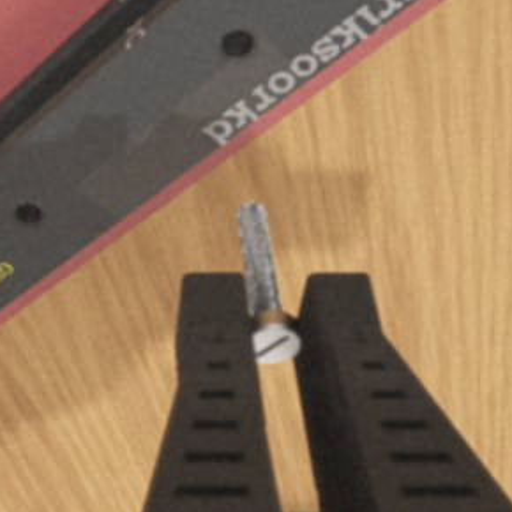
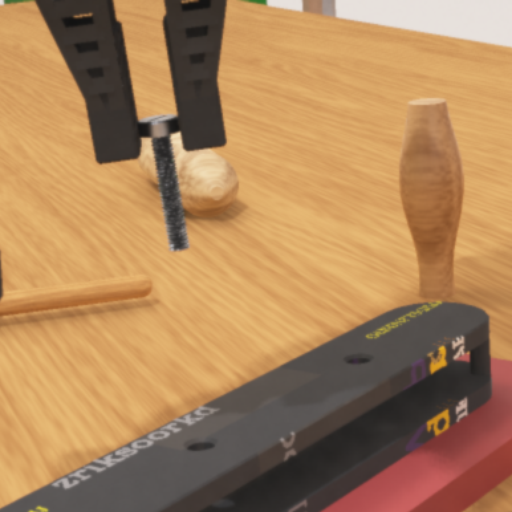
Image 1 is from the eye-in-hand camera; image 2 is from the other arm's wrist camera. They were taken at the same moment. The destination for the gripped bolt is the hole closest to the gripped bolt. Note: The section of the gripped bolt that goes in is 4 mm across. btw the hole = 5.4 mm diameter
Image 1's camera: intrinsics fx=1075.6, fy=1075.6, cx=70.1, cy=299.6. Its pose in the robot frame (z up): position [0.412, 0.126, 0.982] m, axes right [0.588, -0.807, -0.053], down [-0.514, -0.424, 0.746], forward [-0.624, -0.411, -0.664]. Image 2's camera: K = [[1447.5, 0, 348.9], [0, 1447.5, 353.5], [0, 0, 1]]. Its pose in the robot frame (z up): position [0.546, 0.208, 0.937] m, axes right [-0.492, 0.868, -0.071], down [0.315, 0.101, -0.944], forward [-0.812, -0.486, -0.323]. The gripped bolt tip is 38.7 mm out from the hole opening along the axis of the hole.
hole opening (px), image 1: x=237, y=46
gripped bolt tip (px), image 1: x=250, y=211
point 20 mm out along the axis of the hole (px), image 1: x=244, y=125
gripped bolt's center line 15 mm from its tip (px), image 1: x=263, y=291
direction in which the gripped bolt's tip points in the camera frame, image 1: [0.00, -0.75, 0.66]
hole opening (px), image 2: x=200, y=443
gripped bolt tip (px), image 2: x=179, y=248
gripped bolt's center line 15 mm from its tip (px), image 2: x=166, y=168
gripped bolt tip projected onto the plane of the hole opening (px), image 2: x=201, y=443
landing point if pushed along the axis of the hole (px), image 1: x=236, y=47
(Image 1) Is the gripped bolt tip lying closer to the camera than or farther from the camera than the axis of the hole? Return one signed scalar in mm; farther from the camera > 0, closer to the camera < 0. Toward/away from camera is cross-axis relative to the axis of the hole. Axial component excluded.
0
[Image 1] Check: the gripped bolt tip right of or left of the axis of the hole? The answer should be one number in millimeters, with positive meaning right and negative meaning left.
0
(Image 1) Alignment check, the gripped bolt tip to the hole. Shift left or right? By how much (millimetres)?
0 mm
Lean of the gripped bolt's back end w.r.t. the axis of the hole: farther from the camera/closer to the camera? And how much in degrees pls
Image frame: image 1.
1 degree farther
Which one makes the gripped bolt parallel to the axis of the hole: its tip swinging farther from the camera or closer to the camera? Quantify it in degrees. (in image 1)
1 degree farther
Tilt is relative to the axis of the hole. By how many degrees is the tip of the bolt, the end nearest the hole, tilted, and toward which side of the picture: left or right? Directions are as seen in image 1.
3° to the left
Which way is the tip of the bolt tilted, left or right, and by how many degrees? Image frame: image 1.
Left, 3 degrees
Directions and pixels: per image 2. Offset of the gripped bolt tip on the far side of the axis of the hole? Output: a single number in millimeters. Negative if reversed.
0
